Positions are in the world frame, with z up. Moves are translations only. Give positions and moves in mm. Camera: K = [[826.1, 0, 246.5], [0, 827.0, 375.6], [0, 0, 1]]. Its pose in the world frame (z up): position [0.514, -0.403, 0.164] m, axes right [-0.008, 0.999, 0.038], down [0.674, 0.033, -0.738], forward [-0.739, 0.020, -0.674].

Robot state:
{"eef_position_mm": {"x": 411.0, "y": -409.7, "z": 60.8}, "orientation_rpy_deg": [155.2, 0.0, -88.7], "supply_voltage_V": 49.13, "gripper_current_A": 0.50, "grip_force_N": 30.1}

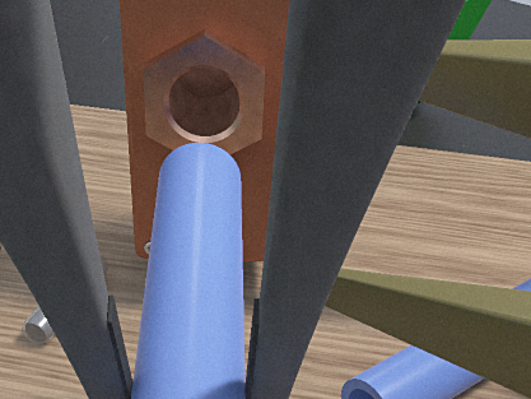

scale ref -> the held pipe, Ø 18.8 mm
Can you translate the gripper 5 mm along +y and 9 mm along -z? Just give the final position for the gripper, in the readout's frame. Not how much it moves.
{"x": 411.0, "y": -404.7, "z": 51.8}
